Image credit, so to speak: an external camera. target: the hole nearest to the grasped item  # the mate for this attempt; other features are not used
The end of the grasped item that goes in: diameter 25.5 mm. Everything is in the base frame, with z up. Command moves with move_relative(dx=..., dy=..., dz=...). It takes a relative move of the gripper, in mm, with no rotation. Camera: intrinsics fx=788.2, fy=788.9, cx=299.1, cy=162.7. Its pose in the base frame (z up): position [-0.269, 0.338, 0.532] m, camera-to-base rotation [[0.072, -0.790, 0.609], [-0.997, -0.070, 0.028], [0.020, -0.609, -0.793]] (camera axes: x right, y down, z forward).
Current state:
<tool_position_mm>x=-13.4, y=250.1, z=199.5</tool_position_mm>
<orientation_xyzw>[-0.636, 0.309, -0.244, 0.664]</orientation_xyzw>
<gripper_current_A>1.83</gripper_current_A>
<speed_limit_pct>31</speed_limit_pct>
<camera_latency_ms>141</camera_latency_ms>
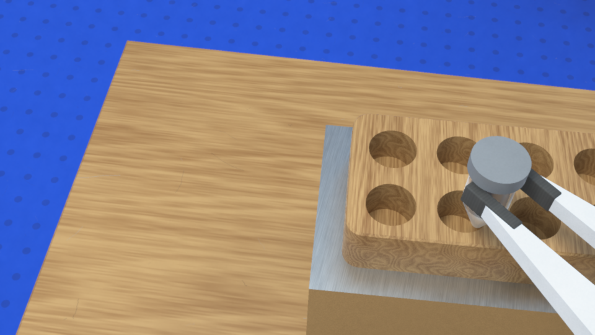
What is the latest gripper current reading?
1.83 A
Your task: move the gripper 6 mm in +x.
move_relative(dx=6.0, dy=0.0, dz=0.0)
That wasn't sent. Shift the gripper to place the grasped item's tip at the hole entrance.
move_relative(dx=8.6, dy=7.3, dz=-1.4)
